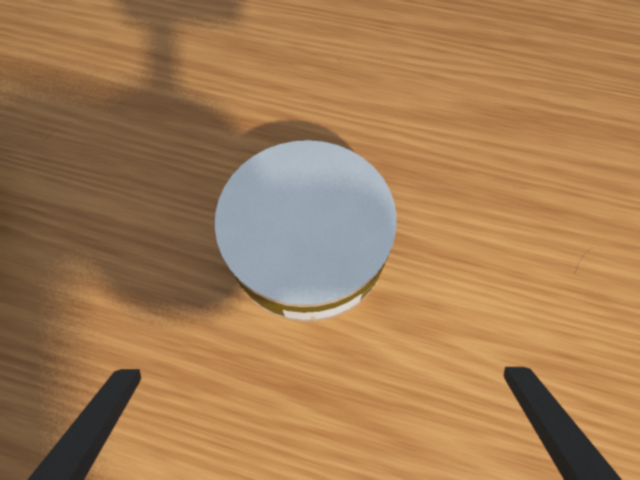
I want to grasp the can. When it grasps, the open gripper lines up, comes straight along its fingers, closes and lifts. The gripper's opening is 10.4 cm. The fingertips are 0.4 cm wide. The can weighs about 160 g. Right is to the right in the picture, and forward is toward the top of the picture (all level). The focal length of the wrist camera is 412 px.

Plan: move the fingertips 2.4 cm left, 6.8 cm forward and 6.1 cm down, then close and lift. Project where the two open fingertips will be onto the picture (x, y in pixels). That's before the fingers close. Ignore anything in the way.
(166, 239) and (380, 238)

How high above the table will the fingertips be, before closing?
2.4 cm

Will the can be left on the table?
Yes

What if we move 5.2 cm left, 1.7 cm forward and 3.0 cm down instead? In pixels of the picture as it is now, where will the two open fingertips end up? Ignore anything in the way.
(42, 332) and (322, 330)

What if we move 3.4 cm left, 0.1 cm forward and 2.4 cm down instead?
(70, 377) and (375, 375)

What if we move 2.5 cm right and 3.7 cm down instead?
(248, 382) and (530, 381)

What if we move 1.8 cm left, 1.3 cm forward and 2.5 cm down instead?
(125, 343) and (418, 341)
